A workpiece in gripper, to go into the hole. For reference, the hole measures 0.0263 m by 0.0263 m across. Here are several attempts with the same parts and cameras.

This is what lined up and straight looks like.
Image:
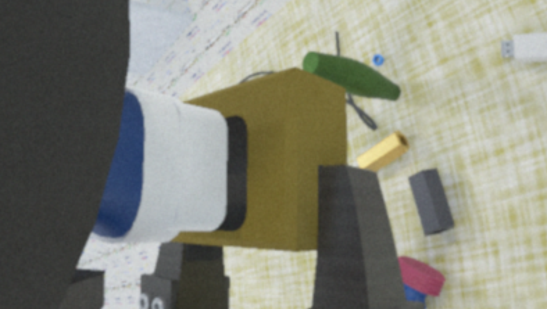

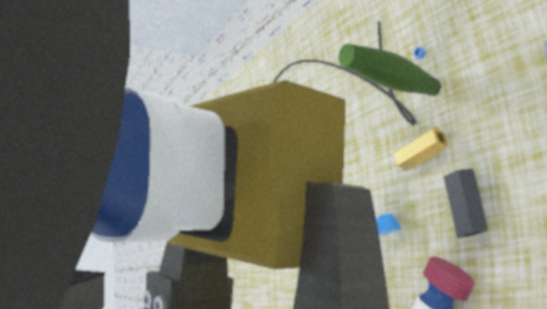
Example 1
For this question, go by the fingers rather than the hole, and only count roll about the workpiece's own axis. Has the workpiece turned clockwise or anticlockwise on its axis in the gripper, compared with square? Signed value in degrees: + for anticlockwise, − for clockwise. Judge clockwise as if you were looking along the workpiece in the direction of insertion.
0
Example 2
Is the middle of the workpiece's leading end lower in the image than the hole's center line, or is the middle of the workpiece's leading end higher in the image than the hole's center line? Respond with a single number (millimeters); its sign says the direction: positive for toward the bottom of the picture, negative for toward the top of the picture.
-2.1
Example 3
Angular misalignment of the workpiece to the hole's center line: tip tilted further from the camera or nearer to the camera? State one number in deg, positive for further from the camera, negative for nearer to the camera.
11
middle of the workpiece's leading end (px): (185, 173)
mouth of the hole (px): (203, 183)
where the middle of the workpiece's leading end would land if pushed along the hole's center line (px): (203, 174)
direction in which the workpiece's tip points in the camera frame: [0.72, 0.03, 0.69]

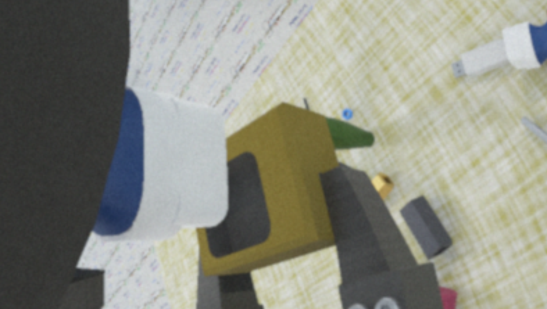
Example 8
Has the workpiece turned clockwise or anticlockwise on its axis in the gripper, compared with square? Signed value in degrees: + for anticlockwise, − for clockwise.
4
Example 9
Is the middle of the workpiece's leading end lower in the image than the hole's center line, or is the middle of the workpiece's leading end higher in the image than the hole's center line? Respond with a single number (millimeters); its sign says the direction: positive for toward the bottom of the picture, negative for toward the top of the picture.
-8.0
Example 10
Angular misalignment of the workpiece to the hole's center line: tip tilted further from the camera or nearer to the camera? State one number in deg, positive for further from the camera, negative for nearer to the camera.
0
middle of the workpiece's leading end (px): (190, 172)
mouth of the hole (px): (231, 206)
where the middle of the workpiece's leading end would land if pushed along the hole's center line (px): (261, 179)
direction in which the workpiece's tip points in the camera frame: [0.78, 0.03, 0.62]

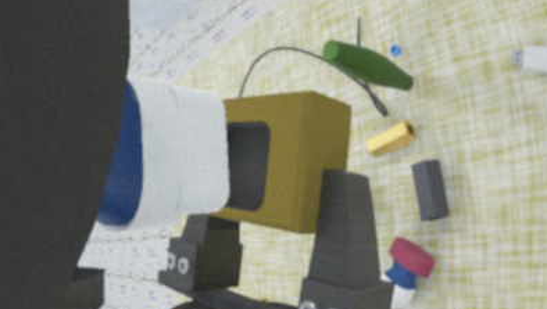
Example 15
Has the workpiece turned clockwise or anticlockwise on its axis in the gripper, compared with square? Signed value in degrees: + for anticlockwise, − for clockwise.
0
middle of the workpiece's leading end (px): (191, 155)
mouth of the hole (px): (235, 165)
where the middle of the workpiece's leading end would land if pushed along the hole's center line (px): (274, 167)
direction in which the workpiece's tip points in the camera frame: [0.80, -0.05, 0.60]

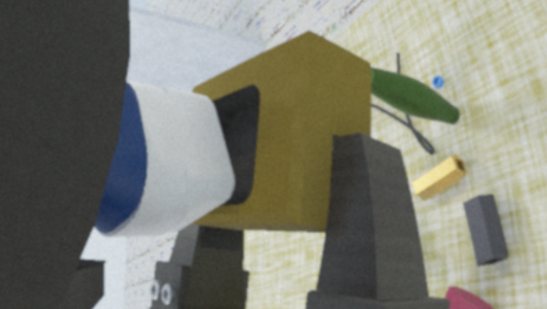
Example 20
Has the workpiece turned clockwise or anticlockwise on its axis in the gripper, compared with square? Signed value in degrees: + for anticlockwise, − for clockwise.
22
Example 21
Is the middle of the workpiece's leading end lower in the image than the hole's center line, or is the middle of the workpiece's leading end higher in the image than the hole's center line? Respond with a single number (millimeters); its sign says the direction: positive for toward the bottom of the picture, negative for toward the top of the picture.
5.5
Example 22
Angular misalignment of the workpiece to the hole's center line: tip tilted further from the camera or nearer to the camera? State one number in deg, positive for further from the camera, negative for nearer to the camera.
10
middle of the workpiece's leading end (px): (190, 166)
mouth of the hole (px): (221, 148)
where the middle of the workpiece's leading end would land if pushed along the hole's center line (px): (206, 169)
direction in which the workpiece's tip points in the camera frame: [0.78, 0.03, 0.62]

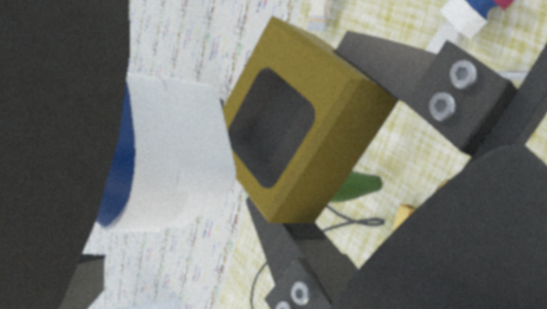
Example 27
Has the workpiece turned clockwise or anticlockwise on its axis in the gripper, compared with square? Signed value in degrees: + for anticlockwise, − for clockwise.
21
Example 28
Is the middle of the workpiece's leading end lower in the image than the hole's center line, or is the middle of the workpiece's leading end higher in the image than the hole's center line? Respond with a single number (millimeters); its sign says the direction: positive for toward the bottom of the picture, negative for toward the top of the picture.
10.4
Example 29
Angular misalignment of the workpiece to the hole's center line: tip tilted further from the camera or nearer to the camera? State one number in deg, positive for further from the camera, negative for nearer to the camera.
-5
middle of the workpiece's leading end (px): (197, 158)
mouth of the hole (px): (266, 126)
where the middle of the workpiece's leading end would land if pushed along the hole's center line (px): (272, 167)
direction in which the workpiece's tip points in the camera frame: [0.86, 0.02, 0.50]
